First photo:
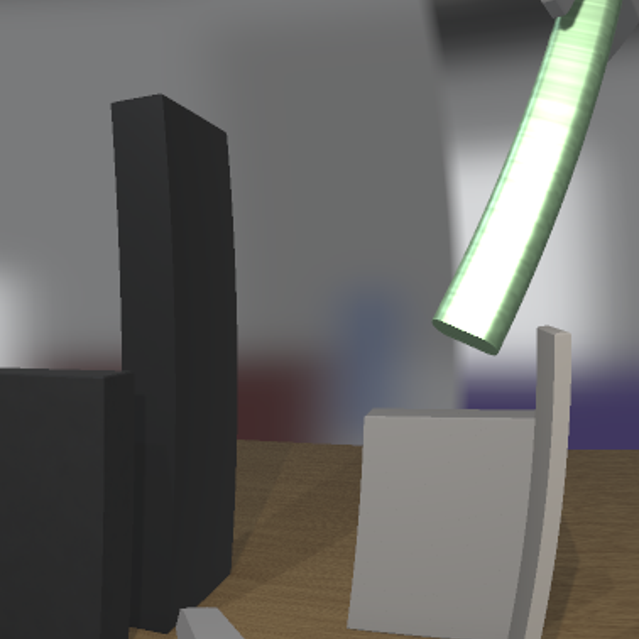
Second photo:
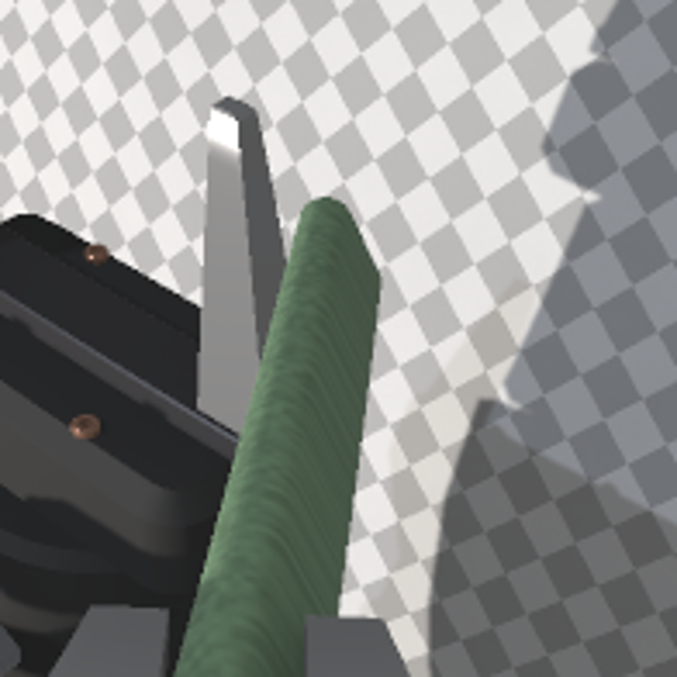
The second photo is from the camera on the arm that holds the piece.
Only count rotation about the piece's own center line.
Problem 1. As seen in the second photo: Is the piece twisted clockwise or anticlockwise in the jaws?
anticlockwise

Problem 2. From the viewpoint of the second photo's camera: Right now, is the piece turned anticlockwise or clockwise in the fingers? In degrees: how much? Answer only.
anticlockwise, 28°
